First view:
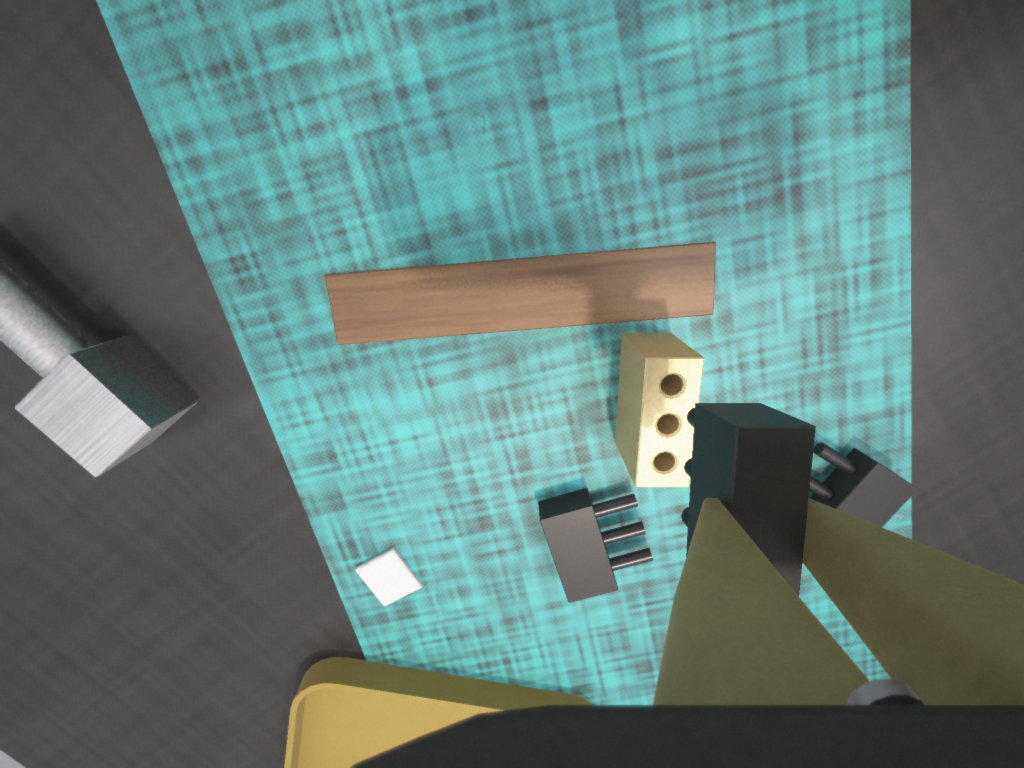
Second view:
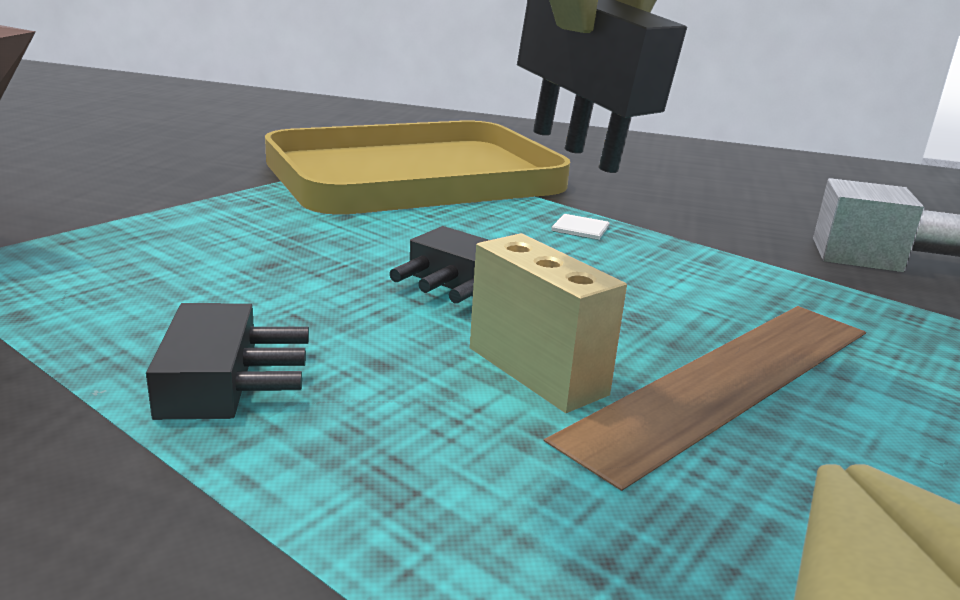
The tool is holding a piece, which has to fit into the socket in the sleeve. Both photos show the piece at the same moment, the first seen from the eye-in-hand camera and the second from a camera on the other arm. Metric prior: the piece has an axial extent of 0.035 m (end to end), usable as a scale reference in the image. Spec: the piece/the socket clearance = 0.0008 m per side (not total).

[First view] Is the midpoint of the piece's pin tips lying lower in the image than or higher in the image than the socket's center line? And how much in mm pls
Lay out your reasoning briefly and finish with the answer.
Leading end at [693, 467], socket at [668, 425]
Gap along the axis ≈ 29.9 mm
Pushed straight in, it lands at [659, 419]
Its miss has a component of 5.9 px toward the top of the picture
Scale that way ≈ 3.24 px/mm
Offset = 5.9 / 3.24 = 1.8 mm
Final answer: 1.8 mm higher
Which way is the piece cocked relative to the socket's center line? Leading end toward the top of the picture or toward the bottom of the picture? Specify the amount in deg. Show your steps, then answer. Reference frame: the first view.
Leading end at [693, 467]
30 mm back along its center line: [754, 522]
If it were straight, that would be at [749, 544]
The difference has a component of 21.4 px toward the top of the picture
At about 4.93 px/mm, that's 21.4 / 4.93 = 4.3 mm
Its rear end leans asin(4.3 / 30) = 8° that way, so its leading end points toward the bottom of the picture
Final answer: 8° down
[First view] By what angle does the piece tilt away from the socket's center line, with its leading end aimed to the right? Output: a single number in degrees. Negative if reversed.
-1
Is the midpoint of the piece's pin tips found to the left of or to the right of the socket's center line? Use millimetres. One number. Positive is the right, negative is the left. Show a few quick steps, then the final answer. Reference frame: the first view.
Leading end at [693, 467], socket at [668, 425]
Gap along the axis ≈ 29.9 mm
Pushed straight in, it lands at [659, 419]
Its miss has a component of 9.8 px to the left
Scale that way ≈ 3.47 px/mm
Offset = 9.8 / 3.47 = 2.8 mm
Final answer: -2.8
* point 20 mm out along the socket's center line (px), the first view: [691, 455]
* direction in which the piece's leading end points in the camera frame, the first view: [-0.01, -0.17, 0.99]
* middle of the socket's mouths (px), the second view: [548, 261]
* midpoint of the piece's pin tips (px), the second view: [573, 149]
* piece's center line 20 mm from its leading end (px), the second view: [591, 69]
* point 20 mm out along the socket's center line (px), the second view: [556, 187]
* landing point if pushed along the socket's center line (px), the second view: [561, 262]
